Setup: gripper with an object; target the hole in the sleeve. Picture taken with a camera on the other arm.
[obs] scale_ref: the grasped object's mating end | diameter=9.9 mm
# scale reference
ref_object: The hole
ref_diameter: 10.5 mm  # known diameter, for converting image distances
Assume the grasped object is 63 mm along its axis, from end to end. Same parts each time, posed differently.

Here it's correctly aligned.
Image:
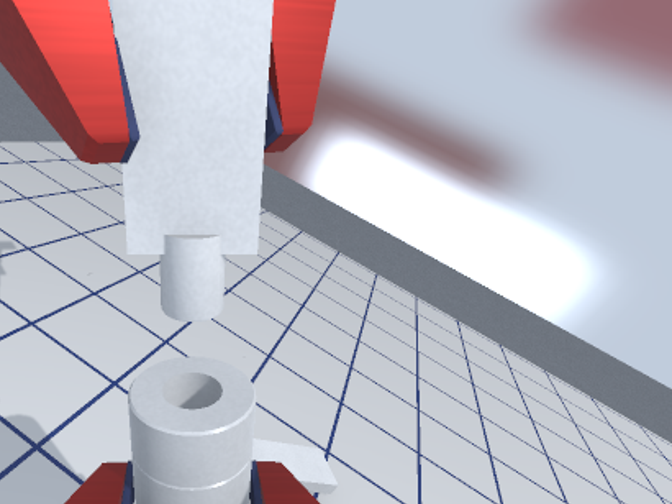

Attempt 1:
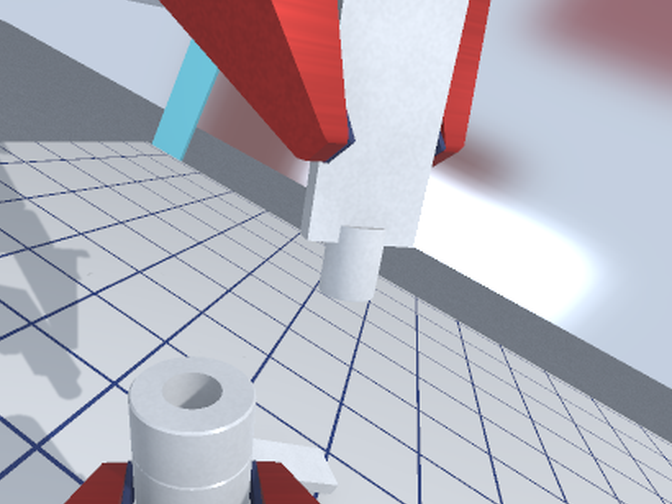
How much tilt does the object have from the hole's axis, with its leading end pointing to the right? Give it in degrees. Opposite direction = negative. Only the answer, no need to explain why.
-3
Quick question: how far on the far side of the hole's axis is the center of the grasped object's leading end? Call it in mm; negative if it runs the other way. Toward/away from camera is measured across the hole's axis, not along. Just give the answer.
18
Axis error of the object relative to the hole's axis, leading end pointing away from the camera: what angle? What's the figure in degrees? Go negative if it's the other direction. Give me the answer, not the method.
-6
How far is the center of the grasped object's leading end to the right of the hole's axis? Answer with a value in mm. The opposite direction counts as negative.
26
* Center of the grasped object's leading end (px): (345, 293)
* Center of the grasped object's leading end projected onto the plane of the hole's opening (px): (336, 351)

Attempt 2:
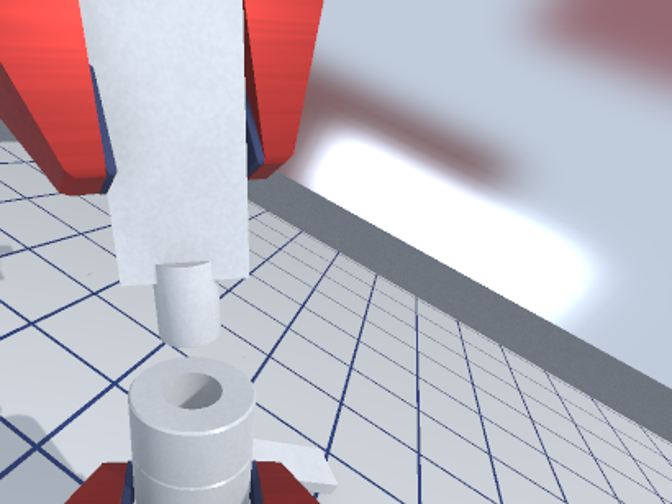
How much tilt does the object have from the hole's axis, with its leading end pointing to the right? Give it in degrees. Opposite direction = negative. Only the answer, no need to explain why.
4
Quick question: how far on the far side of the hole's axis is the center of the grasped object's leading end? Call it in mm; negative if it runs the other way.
-1
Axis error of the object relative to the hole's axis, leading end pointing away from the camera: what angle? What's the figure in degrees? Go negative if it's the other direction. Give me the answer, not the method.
-1
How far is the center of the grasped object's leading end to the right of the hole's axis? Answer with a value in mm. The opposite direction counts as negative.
0
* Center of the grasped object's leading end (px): (190, 333)
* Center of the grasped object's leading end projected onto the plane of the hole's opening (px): (190, 394)

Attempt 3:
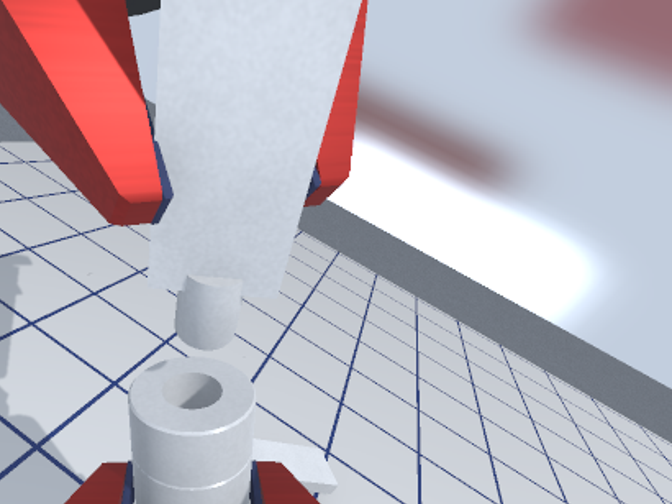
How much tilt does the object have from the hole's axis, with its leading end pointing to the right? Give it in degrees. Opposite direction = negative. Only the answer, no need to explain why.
-6
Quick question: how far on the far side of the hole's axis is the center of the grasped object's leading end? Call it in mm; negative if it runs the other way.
0
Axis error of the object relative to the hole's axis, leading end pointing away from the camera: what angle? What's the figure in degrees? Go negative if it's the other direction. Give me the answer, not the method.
16
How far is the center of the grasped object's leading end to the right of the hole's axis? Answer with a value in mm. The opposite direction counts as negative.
2
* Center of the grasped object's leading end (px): (204, 328)
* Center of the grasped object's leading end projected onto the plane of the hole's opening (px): (203, 389)

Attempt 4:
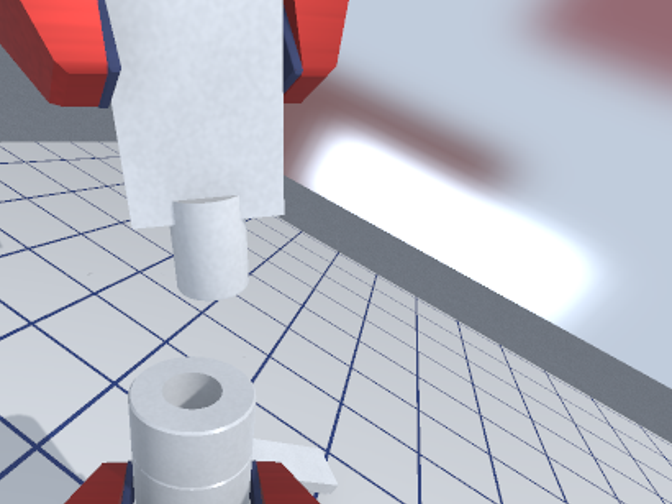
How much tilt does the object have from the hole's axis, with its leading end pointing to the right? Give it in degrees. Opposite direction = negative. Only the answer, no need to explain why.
6
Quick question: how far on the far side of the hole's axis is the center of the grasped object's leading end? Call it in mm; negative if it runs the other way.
-7
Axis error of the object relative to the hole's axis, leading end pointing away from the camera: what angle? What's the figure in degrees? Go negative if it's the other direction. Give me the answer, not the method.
3
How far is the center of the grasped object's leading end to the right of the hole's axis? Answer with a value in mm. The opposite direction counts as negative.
3
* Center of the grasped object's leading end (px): (213, 284)
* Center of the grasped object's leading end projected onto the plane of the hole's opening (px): (210, 417)

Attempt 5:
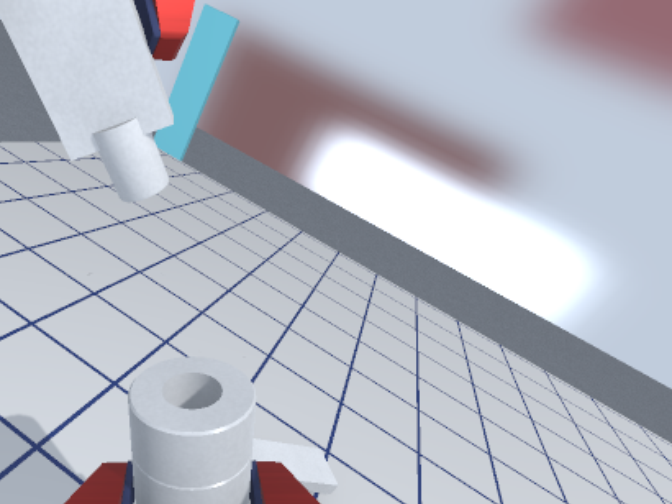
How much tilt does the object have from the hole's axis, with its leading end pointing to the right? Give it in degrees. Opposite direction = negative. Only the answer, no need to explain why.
19
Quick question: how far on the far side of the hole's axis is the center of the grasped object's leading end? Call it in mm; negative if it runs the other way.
21
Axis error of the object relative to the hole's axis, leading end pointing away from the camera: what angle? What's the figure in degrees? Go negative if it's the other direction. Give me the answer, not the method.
9
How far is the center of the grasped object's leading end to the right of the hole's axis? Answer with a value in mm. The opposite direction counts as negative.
-8
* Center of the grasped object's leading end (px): (144, 189)
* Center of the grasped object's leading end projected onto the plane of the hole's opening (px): (150, 330)

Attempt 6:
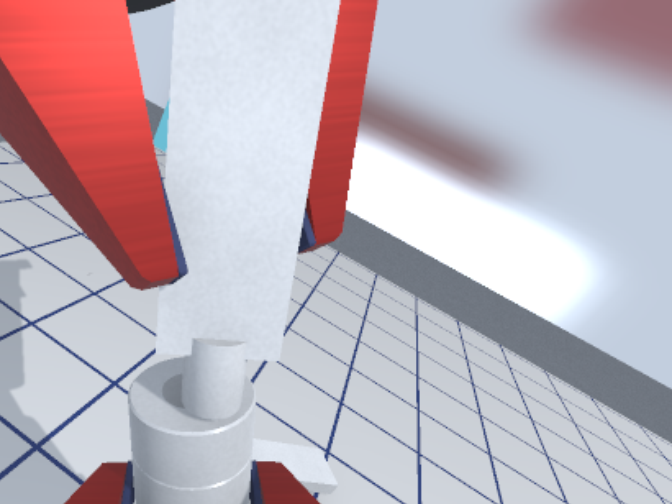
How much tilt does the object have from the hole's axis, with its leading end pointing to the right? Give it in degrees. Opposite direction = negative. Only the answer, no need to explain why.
-4
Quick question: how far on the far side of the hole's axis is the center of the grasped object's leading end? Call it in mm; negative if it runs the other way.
-4
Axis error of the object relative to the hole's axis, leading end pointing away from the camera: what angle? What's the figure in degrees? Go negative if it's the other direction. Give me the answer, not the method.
-3
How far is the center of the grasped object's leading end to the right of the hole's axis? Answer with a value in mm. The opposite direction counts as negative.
3
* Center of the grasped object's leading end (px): (210, 401)
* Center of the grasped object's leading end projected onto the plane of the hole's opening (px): (210, 404)

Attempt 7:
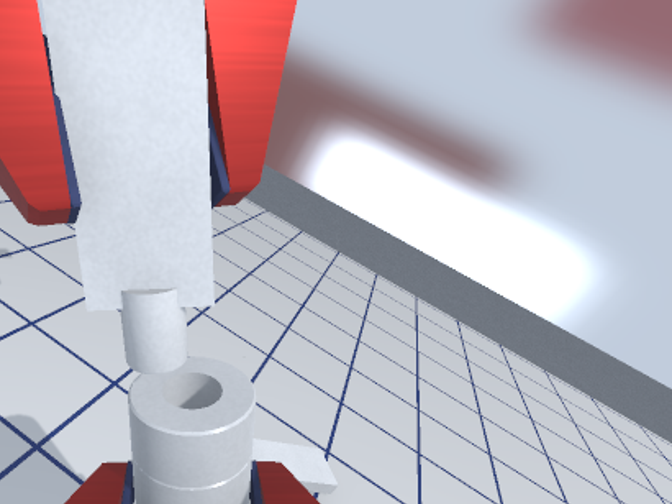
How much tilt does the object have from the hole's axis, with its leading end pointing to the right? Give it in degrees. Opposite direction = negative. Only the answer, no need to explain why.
3
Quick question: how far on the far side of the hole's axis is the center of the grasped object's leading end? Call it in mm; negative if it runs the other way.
-3
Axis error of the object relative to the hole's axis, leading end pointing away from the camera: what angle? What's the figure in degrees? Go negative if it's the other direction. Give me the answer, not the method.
-3
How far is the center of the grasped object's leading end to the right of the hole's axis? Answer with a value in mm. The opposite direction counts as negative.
-6
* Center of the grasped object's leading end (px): (157, 358)
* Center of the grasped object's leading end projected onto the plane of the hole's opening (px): (158, 399)
